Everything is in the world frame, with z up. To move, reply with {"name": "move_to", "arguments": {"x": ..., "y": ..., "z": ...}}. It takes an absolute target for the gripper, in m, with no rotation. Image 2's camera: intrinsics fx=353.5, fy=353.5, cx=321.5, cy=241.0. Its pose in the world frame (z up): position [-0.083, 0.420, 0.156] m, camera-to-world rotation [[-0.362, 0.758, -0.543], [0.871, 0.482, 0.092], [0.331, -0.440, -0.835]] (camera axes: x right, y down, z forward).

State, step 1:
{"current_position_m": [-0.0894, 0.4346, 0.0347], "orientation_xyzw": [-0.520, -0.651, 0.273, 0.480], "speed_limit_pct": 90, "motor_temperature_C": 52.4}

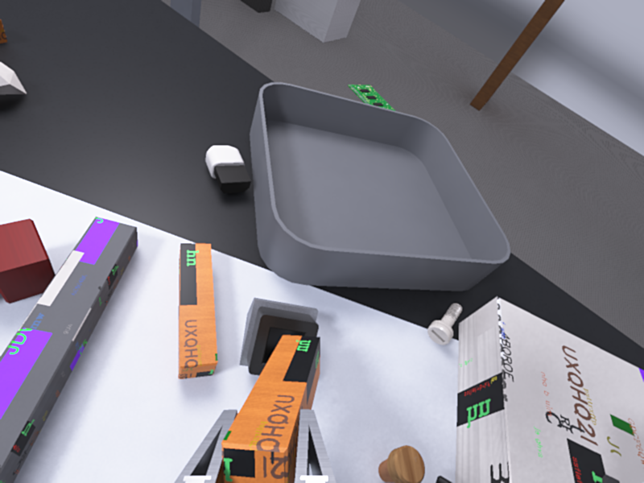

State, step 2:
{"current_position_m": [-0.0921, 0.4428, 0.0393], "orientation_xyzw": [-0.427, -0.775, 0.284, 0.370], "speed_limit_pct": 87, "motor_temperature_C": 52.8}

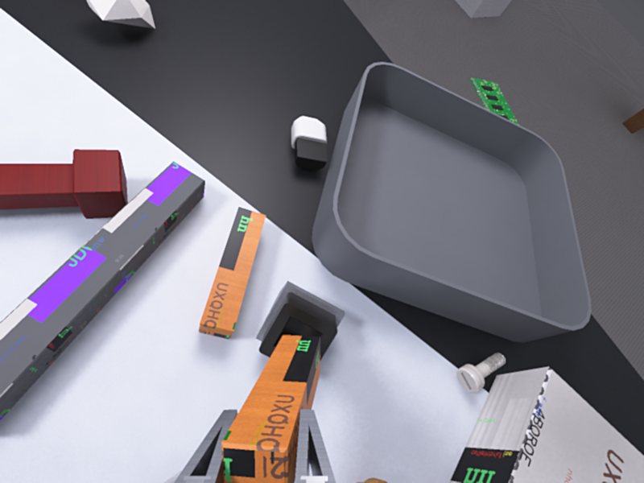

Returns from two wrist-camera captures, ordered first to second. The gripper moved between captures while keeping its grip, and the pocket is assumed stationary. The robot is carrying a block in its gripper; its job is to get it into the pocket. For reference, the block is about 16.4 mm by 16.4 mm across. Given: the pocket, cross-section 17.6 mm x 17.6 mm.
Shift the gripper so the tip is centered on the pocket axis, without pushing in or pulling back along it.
{"name": "move_to", "arguments": {"x": -0.0894, "y": 0.4416, "z": 0.0368}}
